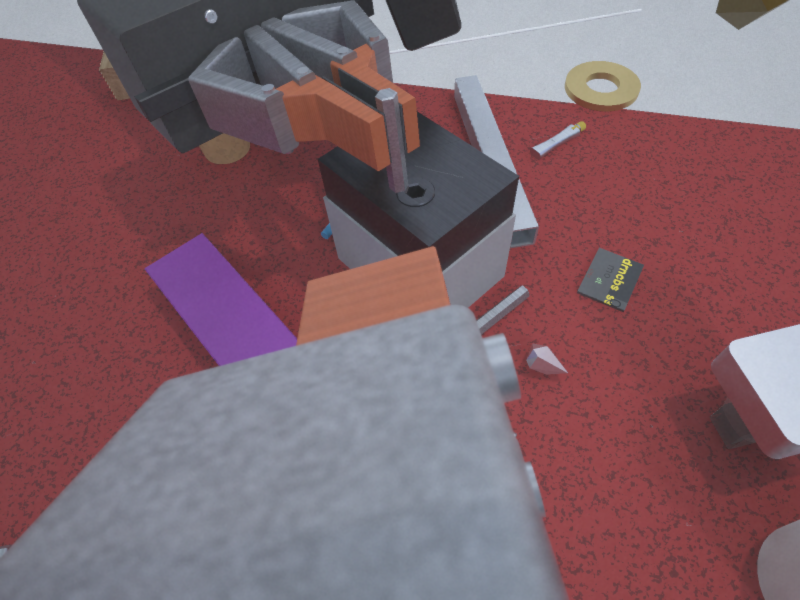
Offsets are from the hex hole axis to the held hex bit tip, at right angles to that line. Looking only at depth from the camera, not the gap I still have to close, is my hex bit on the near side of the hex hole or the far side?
It's on the near side.
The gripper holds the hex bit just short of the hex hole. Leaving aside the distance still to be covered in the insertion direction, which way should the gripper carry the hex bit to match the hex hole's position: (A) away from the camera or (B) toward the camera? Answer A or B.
A
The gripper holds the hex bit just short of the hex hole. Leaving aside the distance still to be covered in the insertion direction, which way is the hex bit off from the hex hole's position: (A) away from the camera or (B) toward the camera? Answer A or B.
B
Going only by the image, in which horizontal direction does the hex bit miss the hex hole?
Leftward
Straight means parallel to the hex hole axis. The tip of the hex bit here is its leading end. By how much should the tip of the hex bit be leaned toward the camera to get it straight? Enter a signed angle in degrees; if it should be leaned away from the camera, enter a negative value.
-5°
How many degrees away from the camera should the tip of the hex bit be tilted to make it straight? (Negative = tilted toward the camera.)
5°
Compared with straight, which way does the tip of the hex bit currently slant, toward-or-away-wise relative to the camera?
Toward the camera
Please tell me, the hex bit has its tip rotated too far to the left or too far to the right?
Too far to the right.
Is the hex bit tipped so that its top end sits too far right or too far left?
left
